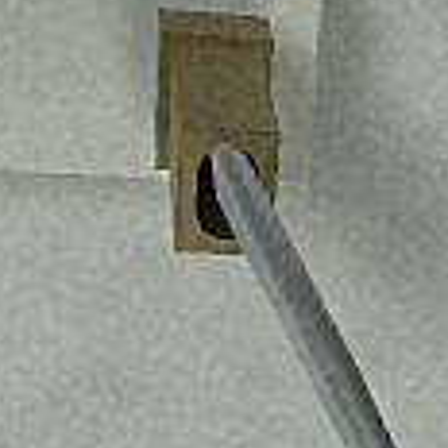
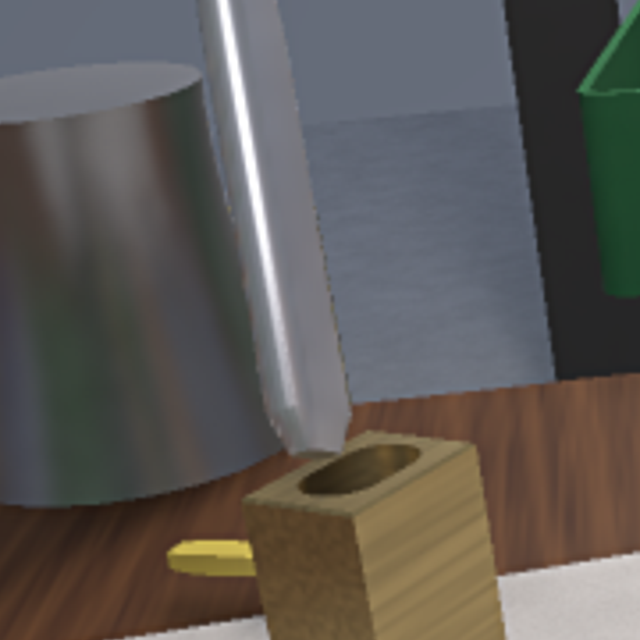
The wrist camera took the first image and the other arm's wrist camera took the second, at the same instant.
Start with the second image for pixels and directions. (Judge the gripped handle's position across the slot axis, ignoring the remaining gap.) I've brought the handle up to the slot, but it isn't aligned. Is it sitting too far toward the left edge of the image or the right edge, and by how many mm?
The left edge, 4 mm
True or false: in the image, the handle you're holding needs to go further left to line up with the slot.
False
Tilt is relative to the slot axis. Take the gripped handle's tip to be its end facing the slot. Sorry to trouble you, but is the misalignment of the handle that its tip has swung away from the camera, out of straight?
No
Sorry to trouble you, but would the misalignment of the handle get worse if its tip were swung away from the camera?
No
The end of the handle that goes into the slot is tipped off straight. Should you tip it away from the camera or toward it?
away
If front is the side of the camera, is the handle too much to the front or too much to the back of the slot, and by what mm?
Too much to the front, 6 mm.
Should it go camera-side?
No.
